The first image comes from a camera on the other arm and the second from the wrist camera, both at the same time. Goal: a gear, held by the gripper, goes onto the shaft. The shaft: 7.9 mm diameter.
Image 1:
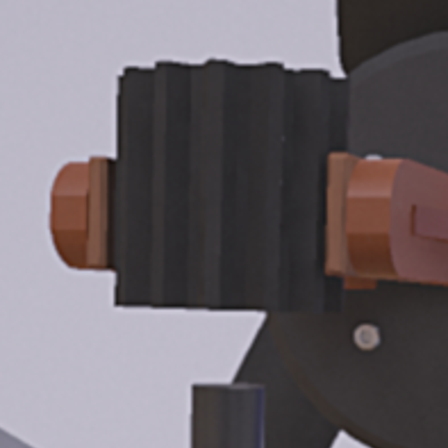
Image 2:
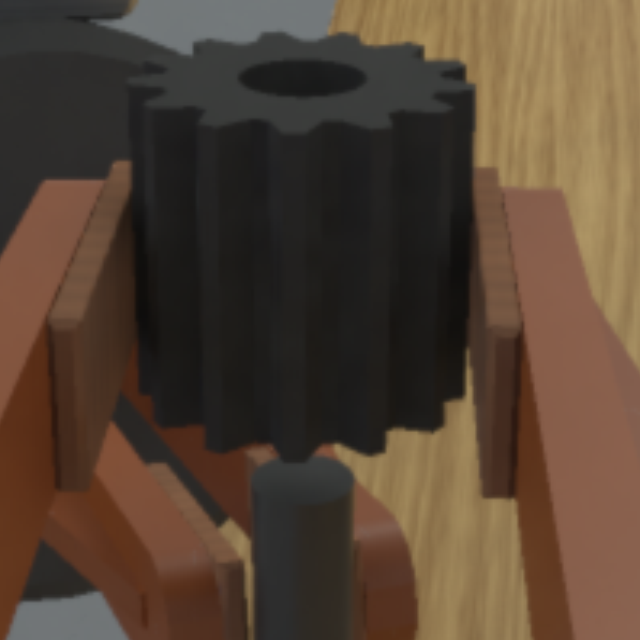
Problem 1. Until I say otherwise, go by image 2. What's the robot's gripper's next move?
It's lined up and straight, so slide it straight on.
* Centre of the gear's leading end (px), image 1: (229, 309)
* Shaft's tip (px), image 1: (228, 385)
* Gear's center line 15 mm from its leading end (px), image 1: (232, 164)
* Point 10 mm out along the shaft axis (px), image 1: (230, 290)
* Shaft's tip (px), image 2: (303, 479)
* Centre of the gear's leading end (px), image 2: (302, 383)
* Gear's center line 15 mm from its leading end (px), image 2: (302, 194)
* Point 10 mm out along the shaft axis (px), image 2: (302, 359)
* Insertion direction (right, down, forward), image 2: [-0.02, 0.94, 0.35]
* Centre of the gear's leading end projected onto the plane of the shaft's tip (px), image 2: (303, 479)
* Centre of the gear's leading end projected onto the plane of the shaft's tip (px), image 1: (228, 385)
